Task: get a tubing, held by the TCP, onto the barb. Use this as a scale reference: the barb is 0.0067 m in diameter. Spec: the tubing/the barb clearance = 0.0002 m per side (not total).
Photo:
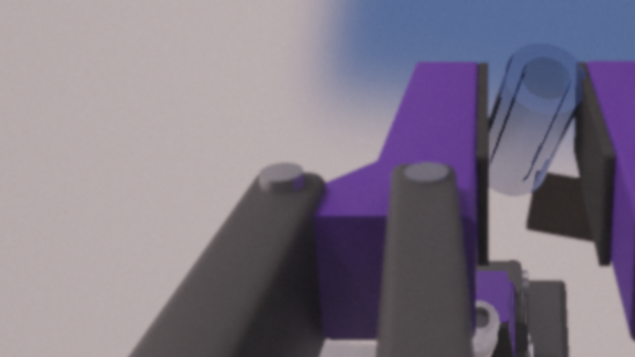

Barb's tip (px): (479, 317)
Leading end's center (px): (510, 164)
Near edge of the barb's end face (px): (475, 333)
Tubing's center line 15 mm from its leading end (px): (528, 120)
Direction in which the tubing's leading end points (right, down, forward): [-0.13, 0.52, 0.84]
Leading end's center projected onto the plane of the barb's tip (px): (510, 166)

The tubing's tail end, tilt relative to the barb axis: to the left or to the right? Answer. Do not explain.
Right

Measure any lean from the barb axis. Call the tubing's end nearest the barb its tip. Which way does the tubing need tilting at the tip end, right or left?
Right

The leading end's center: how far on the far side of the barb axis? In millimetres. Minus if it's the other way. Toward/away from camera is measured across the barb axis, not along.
25.7

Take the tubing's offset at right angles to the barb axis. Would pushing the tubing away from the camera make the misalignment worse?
Yes

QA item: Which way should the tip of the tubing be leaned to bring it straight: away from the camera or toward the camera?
The tip should be leaned 7° away from the camera.

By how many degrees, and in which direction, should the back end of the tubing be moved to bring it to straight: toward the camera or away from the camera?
7°, toward the camera
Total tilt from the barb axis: 8°
